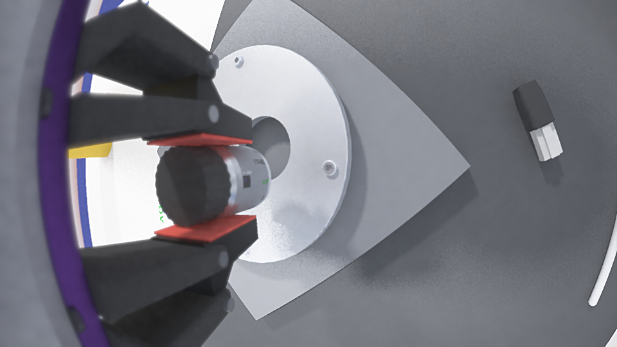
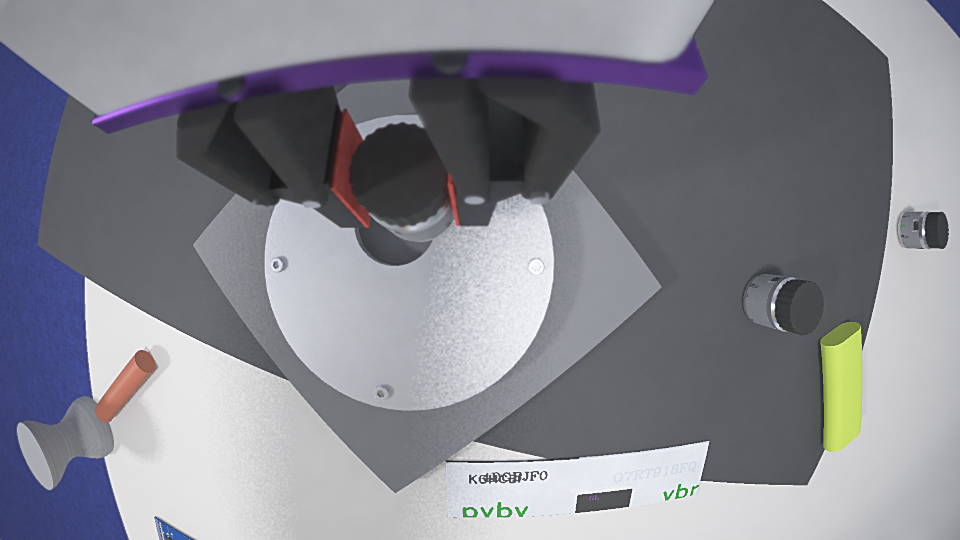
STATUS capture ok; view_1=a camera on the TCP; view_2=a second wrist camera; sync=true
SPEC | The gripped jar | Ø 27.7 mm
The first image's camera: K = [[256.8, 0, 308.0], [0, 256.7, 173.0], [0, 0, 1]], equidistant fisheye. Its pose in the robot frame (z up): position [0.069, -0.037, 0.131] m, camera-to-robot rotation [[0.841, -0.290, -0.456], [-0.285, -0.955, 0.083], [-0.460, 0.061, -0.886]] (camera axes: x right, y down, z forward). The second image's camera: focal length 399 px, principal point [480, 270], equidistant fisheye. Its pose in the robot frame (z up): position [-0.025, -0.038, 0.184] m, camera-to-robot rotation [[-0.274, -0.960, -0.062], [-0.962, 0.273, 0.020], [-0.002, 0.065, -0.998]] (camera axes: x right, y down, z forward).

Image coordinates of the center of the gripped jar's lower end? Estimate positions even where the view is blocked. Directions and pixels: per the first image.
[246, 177]
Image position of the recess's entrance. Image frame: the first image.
[262, 148]
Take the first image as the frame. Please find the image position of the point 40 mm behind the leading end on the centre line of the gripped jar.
[178, 186]
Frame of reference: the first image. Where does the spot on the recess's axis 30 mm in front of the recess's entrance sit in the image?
[220, 147]
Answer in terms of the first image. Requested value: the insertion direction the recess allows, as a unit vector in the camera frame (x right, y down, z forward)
[0.46, -0.06, 0.89]
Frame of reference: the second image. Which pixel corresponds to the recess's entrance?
[394, 223]
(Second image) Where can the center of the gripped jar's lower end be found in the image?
[420, 204]
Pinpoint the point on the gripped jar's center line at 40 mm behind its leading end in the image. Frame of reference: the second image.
[397, 169]
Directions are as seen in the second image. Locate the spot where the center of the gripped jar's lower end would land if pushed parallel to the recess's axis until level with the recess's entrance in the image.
[427, 209]
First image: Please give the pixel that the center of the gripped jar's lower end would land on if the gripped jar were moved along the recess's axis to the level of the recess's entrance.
[272, 174]
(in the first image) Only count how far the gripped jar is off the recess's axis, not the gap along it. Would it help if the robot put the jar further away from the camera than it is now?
Yes
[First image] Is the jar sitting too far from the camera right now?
No
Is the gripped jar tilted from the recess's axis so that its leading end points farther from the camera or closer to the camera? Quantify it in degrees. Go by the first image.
Farther, 7 degrees
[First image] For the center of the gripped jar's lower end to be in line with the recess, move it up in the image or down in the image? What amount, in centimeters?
Up, 1.37 cm
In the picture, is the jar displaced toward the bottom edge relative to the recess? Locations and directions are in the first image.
Yes
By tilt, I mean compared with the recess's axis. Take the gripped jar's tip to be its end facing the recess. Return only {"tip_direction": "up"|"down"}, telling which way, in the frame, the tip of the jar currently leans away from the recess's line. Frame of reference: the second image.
{"tip_direction": "down"}
